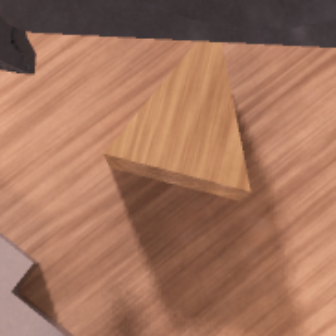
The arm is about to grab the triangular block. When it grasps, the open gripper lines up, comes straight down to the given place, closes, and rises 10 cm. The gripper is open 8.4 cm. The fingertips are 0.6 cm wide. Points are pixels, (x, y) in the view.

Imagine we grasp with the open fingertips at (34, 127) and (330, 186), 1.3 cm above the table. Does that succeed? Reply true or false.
true
